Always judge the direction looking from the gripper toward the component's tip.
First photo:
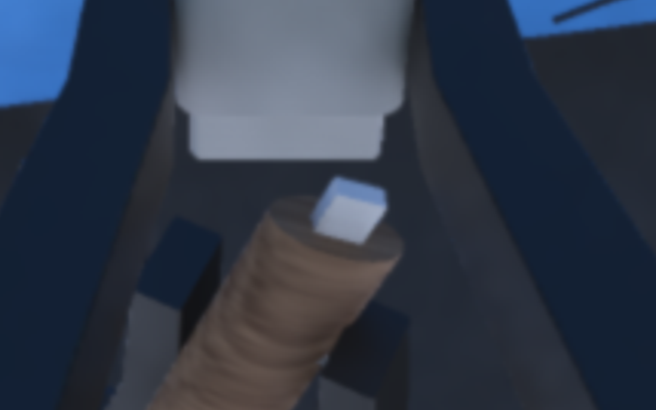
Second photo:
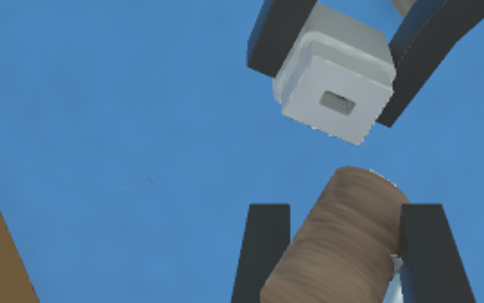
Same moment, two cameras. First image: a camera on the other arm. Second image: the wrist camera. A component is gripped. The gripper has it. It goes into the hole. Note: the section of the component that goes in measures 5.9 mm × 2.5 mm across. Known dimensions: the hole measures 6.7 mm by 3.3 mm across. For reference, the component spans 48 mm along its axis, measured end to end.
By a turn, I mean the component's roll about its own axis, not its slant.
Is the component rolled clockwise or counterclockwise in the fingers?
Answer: clockwise
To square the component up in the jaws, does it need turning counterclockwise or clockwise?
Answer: counterclockwise
